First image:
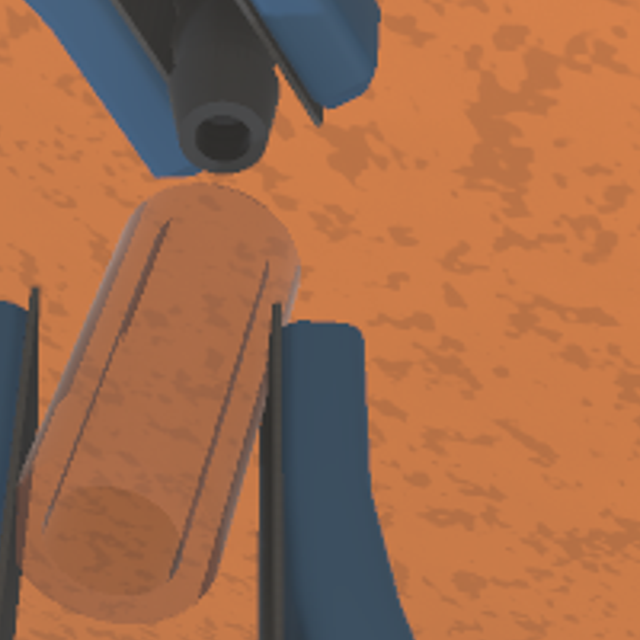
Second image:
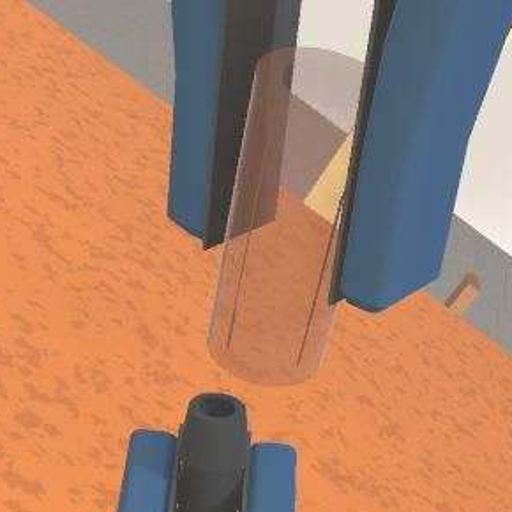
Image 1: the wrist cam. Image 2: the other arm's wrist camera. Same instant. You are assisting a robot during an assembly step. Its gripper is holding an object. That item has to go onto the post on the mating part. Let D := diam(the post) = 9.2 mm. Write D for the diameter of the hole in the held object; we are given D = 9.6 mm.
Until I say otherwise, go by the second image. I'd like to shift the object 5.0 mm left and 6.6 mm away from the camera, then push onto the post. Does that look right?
No. That move goes the wrong way. Tilt the object's tail end 5° left and 11° away from the camera, pivoting on its leading end. Move the object 5.0 mm left and 6.6 mm toward the camera. Then slide it straight on.
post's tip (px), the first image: (223, 138)
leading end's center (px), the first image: (210, 261)
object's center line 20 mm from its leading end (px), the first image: (160, 403)
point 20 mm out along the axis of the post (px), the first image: (219, 300)
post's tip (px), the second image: (217, 407)
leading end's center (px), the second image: (264, 348)
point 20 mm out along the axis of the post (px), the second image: (232, 259)
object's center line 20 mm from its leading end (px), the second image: (295, 215)
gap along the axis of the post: 5.5 mm
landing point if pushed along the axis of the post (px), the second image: (259, 385)
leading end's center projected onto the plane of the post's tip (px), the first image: (211, 219)
